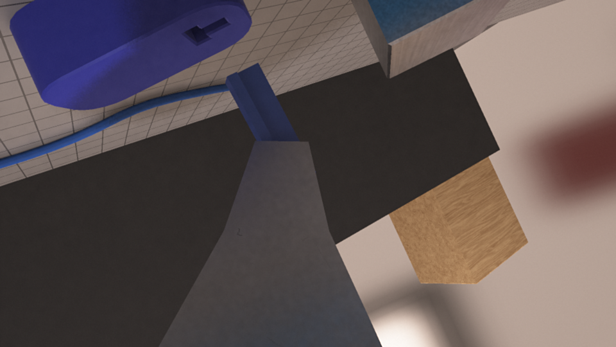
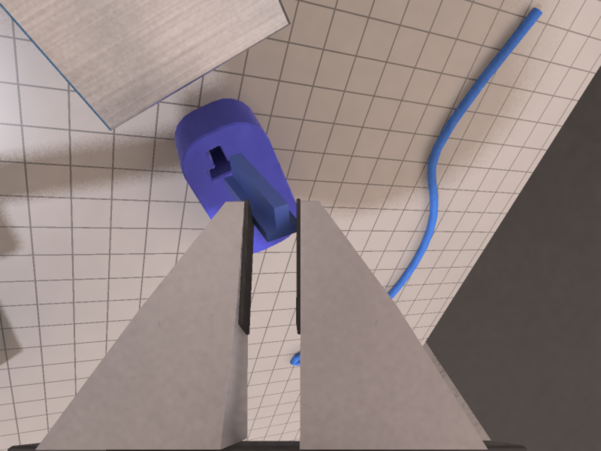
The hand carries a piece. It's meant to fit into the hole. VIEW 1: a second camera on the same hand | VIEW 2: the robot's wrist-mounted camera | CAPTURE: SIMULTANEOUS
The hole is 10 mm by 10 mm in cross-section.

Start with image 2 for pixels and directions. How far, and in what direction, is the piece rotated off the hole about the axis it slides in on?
16 degrees clockwise

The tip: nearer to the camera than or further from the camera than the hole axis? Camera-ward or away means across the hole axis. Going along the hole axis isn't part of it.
Nearer

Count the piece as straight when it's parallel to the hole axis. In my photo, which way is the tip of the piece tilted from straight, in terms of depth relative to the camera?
Away from the camera

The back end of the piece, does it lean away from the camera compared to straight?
No

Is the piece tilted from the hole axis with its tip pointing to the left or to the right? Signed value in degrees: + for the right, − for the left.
-9

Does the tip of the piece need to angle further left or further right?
Further right
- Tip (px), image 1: (241, 71)
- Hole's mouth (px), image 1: (208, 30)
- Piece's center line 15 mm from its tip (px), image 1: (269, 123)
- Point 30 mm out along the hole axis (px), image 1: (259, 140)
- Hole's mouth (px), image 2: (220, 161)
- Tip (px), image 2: (237, 168)
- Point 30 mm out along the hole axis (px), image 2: (241, 217)
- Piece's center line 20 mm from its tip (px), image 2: (263, 198)
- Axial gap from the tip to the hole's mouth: 11.6 mm
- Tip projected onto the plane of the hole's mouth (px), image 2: (229, 149)
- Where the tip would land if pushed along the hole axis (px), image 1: (222, 31)
